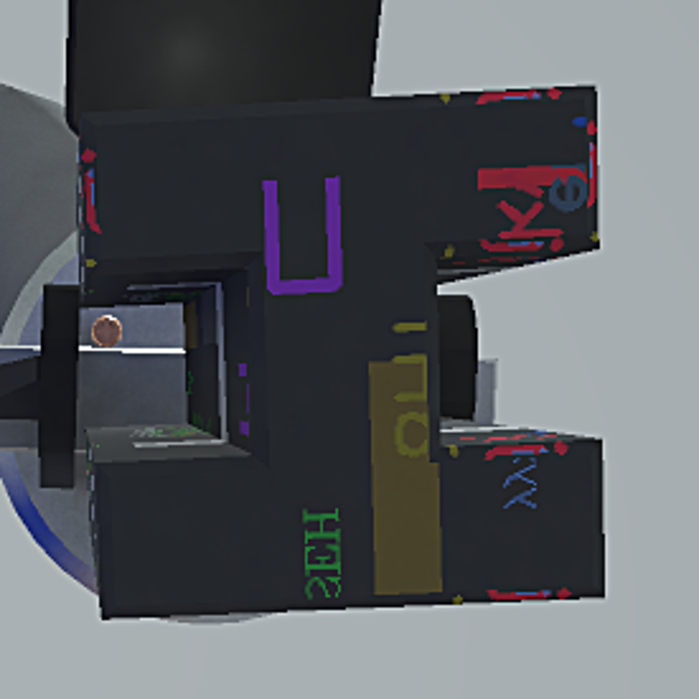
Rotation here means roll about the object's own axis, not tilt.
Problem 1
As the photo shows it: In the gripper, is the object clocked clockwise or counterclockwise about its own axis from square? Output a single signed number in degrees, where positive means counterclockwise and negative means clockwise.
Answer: +4
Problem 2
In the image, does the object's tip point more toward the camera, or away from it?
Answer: Toward
